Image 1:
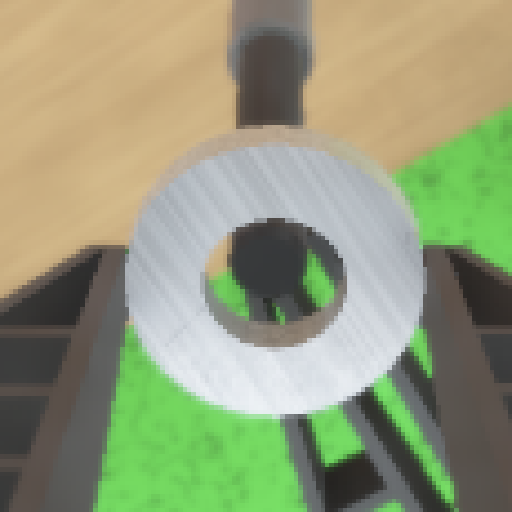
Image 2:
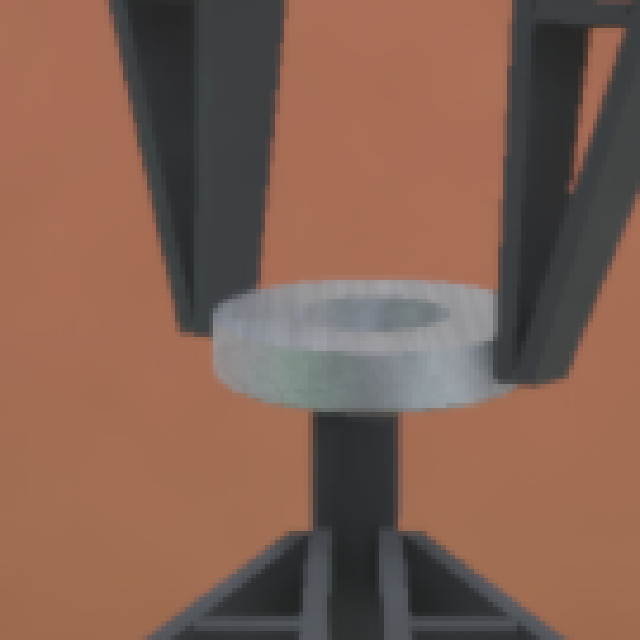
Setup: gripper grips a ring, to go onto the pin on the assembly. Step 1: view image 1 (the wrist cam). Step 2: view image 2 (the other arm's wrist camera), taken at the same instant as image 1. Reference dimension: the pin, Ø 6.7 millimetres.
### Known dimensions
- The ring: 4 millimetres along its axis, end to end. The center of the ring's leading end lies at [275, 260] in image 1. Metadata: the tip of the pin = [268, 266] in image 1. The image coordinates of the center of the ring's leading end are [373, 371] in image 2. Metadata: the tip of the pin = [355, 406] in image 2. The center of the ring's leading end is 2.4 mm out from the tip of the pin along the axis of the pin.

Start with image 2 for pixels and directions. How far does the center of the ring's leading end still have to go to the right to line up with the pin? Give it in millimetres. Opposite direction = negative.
-1.3
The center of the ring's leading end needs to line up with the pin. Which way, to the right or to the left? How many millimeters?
Left, 1.3 mm
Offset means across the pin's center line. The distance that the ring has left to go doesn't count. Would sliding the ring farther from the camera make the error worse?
Yes
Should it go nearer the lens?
Yes
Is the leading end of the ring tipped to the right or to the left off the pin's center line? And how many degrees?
0°
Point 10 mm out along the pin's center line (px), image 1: [267, 321]
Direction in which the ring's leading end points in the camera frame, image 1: [0.02, -0.45, 0.89]
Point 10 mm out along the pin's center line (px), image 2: [355, 274]
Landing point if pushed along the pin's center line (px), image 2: [373, 402]
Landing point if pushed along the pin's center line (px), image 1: [275, 248]
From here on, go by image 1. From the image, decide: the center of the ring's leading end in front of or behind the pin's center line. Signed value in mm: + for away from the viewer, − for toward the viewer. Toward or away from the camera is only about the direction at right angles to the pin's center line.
-1.6
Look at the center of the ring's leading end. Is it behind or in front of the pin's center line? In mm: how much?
In front, 1.6 mm
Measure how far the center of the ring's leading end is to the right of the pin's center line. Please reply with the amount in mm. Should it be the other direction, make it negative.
0.6
